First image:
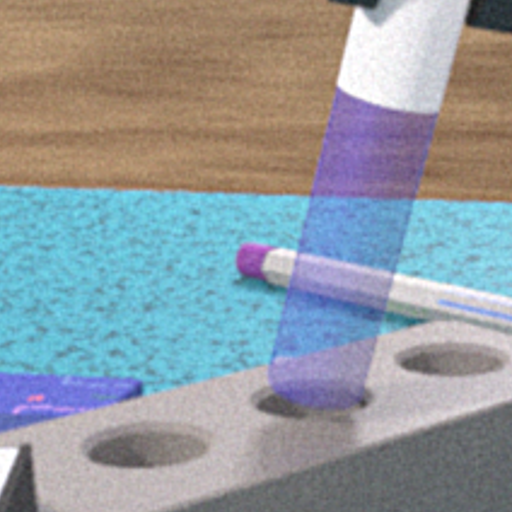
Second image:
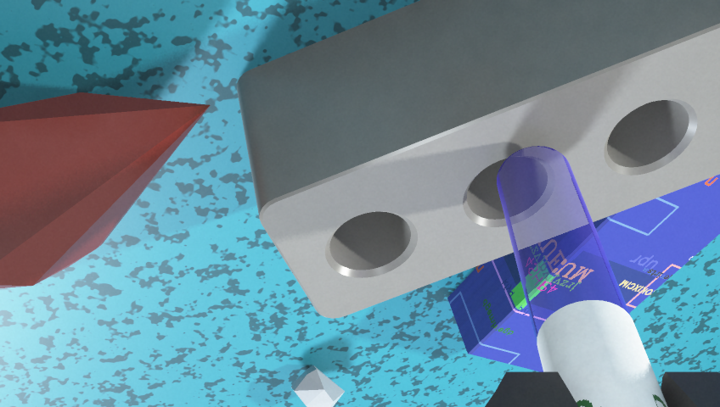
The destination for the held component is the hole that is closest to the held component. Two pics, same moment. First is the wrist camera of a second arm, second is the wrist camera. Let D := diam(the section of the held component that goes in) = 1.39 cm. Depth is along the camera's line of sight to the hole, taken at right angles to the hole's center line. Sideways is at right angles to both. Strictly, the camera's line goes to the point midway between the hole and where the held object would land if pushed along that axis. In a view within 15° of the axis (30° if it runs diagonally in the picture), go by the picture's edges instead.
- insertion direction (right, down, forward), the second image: [-0.20, -0.68, 0.70]
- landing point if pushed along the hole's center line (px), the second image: (526, 162)
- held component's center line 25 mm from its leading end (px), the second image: (559, 255)
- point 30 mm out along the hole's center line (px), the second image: (566, 310)
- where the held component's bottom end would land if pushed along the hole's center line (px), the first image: (313, 415)

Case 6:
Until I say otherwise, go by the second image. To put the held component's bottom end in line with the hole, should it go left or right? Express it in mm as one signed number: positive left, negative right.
5.5

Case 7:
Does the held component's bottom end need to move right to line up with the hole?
no
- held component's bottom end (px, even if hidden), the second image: (533, 175)

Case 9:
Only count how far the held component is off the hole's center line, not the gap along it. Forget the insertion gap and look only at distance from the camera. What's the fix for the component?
Move it away from the camera.

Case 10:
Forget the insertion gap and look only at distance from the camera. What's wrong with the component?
Too close to the camera.
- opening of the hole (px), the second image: (509, 192)

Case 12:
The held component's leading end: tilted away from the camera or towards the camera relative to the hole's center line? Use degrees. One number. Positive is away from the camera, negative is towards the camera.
15

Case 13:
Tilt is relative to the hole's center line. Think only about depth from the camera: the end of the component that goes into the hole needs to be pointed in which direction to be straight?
Toward the camera
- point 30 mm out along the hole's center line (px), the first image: (306, 200)
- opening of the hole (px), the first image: (311, 398)
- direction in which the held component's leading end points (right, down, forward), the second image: [0.00, -0.55, 0.83]
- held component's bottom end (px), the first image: (313, 390)

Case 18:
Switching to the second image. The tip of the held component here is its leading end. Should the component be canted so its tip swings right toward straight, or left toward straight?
Left

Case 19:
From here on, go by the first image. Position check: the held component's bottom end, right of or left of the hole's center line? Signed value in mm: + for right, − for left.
0.2
